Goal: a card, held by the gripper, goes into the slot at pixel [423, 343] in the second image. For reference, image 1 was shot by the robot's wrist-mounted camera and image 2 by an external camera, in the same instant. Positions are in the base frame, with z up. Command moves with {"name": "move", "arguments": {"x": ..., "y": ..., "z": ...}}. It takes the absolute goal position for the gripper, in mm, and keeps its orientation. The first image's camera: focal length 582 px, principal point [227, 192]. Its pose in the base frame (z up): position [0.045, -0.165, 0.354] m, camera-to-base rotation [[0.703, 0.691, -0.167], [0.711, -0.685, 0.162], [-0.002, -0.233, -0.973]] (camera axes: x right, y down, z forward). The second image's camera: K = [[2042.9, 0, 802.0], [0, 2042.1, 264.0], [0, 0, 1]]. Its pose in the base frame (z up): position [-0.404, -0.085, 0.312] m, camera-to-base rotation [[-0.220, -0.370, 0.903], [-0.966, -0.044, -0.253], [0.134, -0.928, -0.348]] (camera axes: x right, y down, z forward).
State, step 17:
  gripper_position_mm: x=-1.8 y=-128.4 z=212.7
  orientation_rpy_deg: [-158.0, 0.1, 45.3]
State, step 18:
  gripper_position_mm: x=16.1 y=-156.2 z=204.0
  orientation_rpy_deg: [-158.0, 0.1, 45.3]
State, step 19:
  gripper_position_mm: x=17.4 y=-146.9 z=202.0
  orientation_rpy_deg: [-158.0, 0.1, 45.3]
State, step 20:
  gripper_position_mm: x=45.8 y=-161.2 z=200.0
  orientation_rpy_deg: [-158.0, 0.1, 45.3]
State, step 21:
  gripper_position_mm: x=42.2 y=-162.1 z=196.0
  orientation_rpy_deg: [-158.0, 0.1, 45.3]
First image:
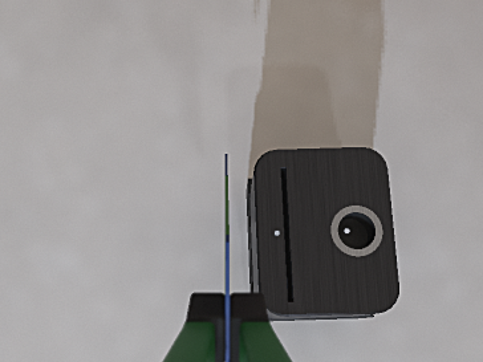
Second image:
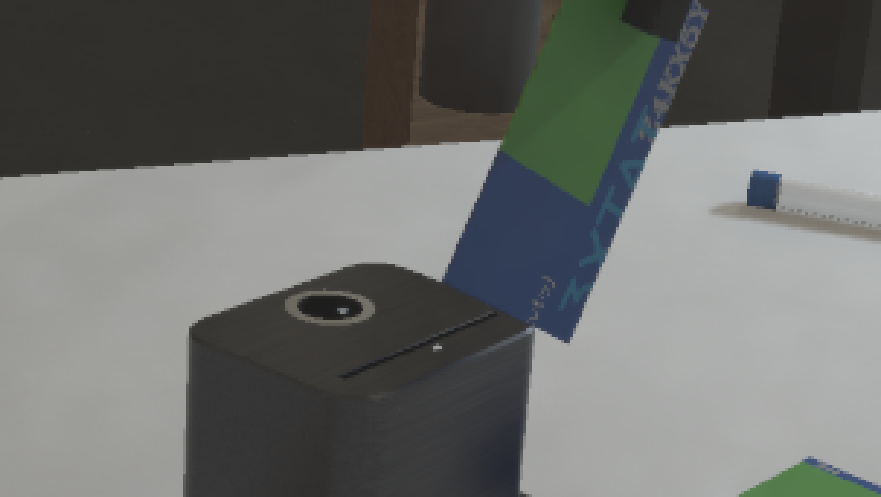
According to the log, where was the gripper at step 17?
x=-1.8 y=-128.4 z=212.7

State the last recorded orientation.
[-158.0, 0.1, 45.3]

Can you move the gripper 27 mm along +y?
{"name": "move", "arguments": {"x": 42.2, "y": -135.1, "z": 196.0}}
